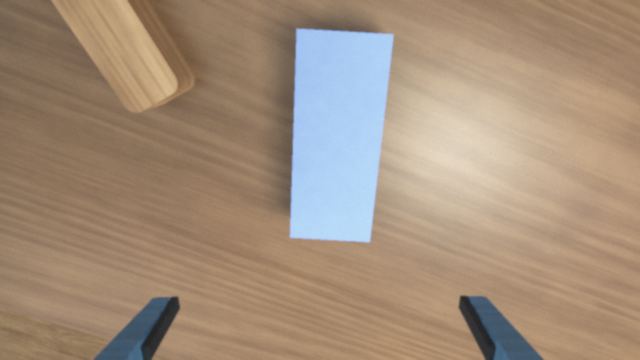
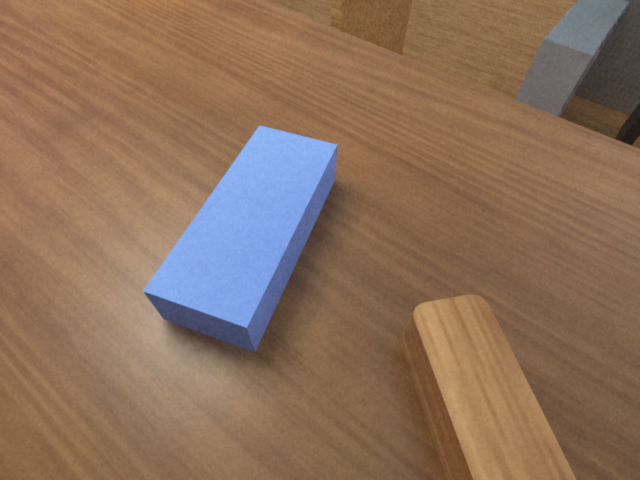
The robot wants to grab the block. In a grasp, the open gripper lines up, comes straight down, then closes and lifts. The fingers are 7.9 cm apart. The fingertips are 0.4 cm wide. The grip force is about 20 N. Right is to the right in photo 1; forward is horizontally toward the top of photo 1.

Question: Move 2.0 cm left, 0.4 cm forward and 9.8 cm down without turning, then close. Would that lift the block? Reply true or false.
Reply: false

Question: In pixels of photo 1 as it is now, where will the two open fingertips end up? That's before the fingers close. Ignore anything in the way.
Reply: (210, 176) and (358, 175)

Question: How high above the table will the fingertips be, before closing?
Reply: 0.2 cm

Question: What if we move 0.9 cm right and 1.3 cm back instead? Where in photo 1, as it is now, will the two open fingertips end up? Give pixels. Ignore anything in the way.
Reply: (214, 338) and (482, 338)

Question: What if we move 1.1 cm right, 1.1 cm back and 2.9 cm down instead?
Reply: (242, 275) and (457, 274)
